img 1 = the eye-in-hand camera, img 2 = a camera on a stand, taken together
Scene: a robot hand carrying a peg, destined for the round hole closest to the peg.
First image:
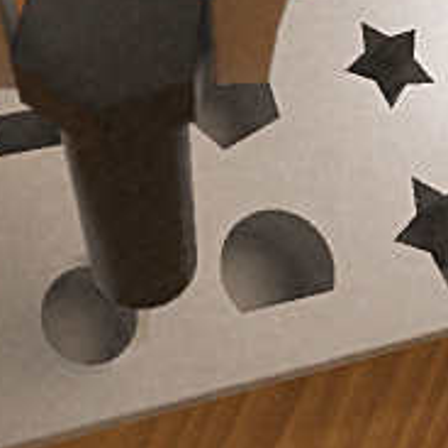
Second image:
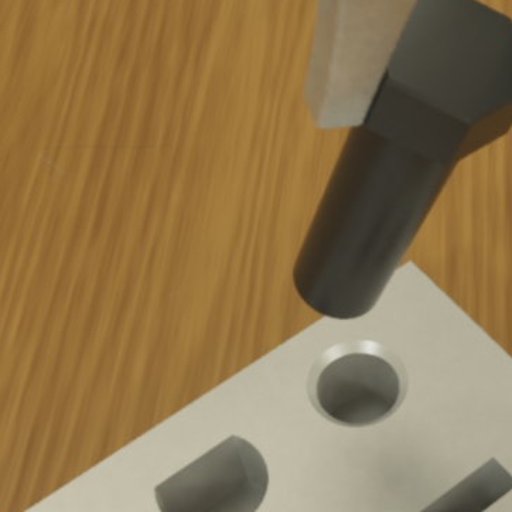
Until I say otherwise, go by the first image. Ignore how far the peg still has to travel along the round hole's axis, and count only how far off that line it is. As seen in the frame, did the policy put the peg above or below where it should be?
Above

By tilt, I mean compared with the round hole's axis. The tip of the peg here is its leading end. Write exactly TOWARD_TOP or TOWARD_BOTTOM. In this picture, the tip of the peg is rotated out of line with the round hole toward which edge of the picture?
TOWARD_BOTTOM

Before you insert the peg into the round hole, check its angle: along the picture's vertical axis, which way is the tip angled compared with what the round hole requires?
Down

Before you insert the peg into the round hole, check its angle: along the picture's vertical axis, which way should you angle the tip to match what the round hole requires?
Up

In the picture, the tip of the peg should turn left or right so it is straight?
left

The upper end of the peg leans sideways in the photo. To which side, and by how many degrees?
Left, 16°

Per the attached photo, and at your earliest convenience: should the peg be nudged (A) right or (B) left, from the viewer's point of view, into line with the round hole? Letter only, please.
B
